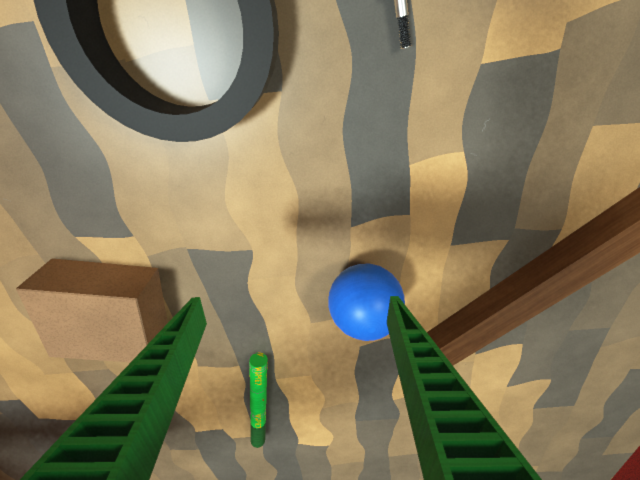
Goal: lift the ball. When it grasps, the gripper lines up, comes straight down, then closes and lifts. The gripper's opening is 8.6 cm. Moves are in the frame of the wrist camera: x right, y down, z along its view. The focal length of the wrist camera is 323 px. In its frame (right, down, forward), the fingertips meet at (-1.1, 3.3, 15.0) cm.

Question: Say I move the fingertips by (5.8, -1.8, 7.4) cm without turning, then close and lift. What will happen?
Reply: A finger catches its edge, and pushes it aside.

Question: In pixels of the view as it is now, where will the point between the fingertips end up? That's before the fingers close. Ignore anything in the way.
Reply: (387, 260)

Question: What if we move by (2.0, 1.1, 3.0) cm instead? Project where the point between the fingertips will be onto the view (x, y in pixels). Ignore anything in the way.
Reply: (335, 317)

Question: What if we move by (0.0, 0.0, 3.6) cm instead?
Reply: (300, 296)

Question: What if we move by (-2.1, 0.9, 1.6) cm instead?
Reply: (257, 321)
